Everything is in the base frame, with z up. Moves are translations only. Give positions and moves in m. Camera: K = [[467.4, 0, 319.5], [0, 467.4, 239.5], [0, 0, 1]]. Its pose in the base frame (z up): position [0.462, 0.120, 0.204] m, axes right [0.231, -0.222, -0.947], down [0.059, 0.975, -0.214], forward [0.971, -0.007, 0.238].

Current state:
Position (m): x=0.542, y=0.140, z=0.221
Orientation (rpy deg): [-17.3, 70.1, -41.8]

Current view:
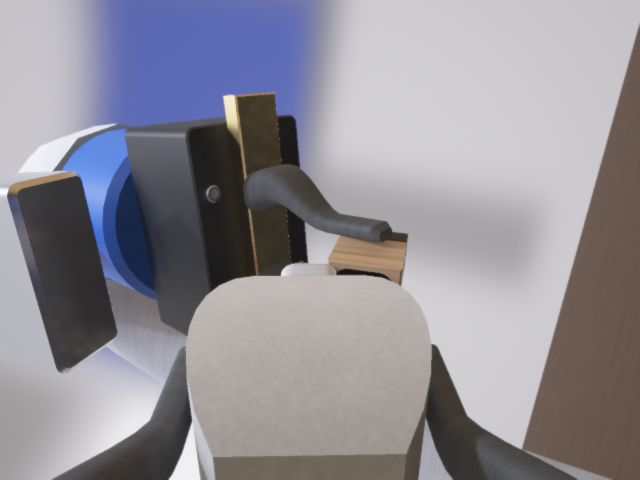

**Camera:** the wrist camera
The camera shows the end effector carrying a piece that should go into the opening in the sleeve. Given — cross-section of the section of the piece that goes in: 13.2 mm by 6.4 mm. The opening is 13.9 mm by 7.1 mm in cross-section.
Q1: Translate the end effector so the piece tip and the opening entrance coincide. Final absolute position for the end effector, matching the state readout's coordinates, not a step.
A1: x=0.545, y=0.139, z=0.208
